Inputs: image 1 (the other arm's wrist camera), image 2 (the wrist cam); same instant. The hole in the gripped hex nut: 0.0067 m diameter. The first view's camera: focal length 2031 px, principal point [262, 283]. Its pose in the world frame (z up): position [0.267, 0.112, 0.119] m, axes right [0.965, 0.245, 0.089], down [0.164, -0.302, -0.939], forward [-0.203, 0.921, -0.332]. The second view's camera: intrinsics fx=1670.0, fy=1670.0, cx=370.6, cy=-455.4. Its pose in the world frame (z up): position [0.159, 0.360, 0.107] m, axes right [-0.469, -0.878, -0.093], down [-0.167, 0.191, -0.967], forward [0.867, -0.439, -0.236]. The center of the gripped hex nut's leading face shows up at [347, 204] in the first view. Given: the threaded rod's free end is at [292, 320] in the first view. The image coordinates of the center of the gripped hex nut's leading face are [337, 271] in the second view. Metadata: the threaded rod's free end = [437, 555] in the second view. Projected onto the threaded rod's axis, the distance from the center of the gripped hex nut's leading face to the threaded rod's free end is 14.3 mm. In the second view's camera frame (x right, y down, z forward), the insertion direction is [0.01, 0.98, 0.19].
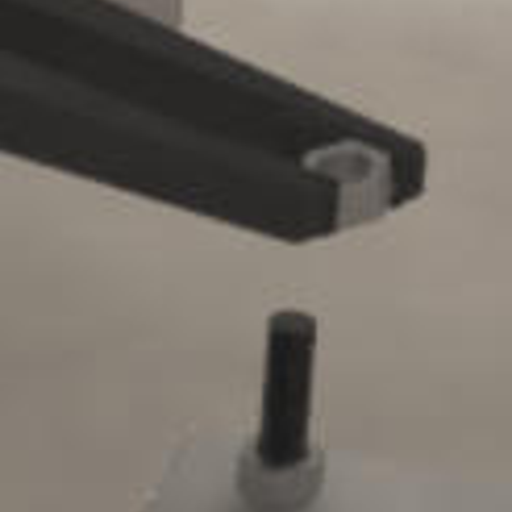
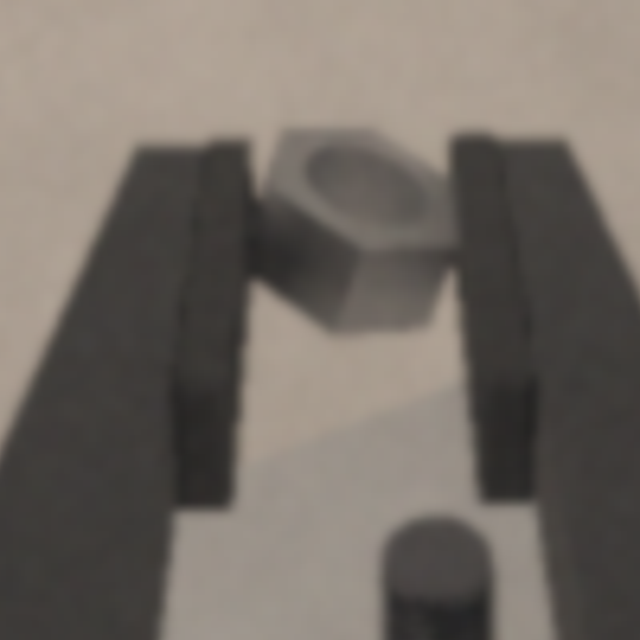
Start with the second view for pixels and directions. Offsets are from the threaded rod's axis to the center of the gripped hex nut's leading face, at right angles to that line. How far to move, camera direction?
3 mm toward the camera.

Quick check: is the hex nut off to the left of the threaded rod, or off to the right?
It's off to the left.

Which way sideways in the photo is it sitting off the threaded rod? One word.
left

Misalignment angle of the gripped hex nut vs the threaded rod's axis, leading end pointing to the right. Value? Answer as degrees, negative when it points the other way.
-18
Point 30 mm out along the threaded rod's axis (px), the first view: [312, 76]
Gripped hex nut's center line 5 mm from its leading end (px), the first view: [342, 169]
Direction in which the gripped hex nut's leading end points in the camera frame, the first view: [0.14, 0.77, 0.62]
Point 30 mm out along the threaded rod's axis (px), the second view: [436, 8]
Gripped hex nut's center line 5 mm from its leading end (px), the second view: [367, 186]
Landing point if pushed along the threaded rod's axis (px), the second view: [340, 515]
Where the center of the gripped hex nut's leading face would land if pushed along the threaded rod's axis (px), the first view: [337, 316]

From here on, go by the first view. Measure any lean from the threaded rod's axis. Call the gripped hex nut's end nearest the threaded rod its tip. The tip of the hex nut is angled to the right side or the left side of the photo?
It is angled to the right side.

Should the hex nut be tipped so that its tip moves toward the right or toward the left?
Its tip should move toward the left.
